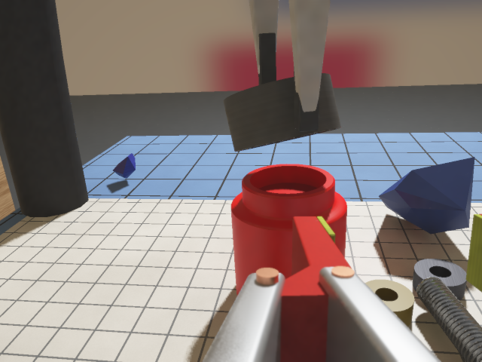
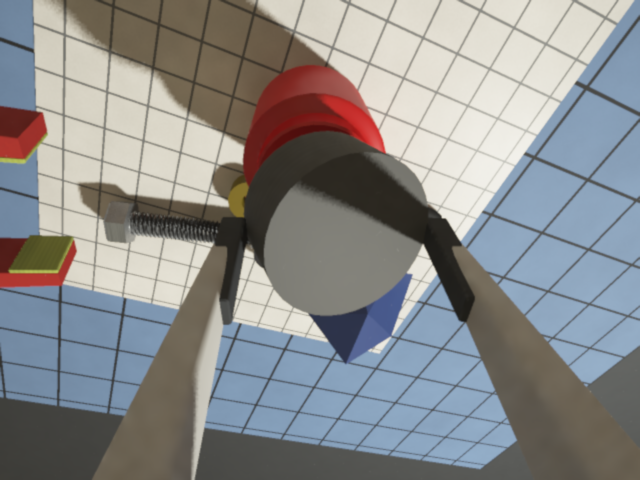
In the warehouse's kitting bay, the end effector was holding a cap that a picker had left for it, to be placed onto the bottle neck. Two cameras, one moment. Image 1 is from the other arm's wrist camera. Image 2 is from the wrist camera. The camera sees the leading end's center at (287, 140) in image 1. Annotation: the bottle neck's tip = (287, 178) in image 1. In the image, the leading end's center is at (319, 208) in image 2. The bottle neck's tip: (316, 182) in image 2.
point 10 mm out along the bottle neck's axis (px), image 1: (287, 161)
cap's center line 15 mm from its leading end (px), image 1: (281, 113)
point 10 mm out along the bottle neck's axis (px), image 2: (317, 193)
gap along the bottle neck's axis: 22 mm
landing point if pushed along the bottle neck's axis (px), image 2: (317, 182)
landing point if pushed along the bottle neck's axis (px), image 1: (287, 178)
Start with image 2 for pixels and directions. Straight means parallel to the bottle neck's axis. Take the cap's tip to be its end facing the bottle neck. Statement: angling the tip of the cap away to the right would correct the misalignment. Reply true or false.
true
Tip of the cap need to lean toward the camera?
Yes
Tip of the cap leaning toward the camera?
No
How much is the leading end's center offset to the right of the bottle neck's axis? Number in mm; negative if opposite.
0
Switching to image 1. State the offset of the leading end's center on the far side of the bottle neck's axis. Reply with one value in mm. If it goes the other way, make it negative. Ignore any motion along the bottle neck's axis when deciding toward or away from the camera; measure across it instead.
0
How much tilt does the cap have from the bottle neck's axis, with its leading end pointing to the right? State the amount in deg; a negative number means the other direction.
12
